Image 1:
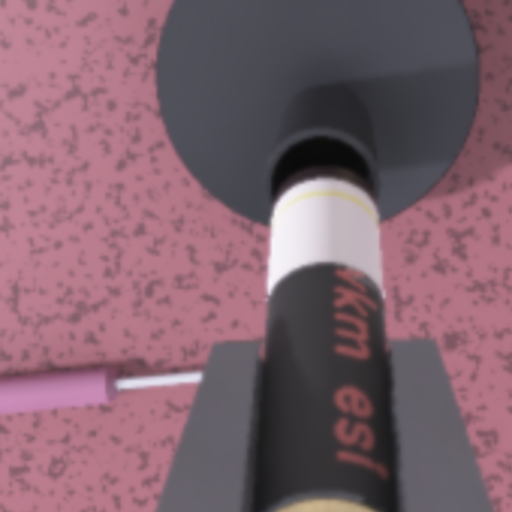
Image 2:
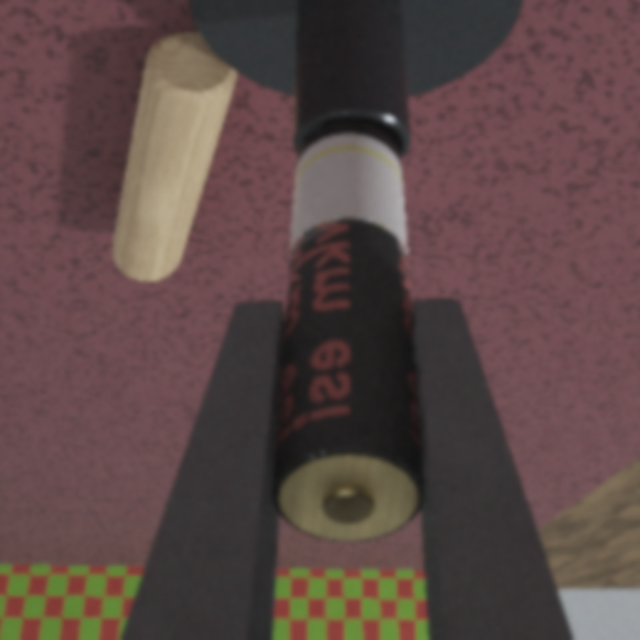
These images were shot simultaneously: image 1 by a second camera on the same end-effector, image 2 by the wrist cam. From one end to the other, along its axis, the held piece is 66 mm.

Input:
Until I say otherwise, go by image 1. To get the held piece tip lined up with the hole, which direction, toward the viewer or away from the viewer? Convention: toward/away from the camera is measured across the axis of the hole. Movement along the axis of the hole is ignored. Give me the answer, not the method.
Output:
Toward
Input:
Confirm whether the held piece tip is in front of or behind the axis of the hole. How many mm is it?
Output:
2.4 mm behind
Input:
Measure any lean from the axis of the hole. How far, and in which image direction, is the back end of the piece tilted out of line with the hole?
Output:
2° to the right
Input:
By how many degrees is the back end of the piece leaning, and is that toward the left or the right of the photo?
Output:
2°, toward the right.
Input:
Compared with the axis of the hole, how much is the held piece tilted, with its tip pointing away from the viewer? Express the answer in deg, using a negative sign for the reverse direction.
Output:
-20
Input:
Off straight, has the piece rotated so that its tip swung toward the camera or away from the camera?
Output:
Toward the camera
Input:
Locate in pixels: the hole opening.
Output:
x=321, y=185
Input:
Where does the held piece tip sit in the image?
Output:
x=325, y=206
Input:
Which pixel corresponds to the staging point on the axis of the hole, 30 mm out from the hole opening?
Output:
x=317, y=242
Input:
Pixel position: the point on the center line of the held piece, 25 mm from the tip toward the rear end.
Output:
x=325, y=306
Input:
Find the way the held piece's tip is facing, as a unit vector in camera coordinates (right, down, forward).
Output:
[-0.01, -0.52, 0.85]
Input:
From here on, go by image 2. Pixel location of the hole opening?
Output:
x=352, y=146
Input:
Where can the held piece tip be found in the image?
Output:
x=348, y=162
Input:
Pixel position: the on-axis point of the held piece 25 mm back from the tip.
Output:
x=348, y=262
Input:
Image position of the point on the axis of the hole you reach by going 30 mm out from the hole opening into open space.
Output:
x=355, y=301
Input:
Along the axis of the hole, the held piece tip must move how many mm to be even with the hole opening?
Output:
4.9 mm
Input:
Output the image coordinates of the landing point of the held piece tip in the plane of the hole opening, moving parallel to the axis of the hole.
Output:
x=348, y=138
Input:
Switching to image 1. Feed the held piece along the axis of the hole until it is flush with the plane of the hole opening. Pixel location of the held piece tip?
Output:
x=326, y=198
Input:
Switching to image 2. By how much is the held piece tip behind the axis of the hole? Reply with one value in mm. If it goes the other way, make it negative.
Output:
-2.4
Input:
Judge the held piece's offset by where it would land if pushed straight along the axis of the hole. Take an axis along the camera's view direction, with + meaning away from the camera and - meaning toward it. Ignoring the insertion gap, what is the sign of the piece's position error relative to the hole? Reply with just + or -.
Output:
-
